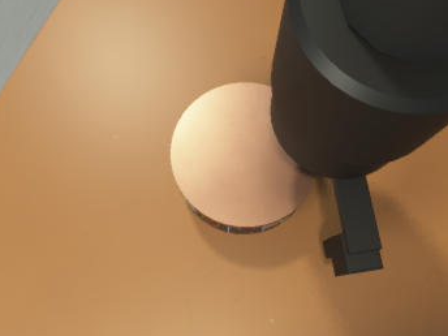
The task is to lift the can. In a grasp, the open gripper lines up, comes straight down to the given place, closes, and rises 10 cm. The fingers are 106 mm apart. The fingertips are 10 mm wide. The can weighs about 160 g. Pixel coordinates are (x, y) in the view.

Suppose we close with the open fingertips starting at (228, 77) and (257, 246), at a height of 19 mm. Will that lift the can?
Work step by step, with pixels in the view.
Way in: clear.
The fingers overlap it by 16 mm from their tips.
Width at the pads: 84 mm
Once gripped, the pads press on it head-on.
Weight: about 160 g
Center of mass: (244, 160), 1 mm horizontally from the middle of where it's gripped
The pads can hold that.
Answer: Yes.
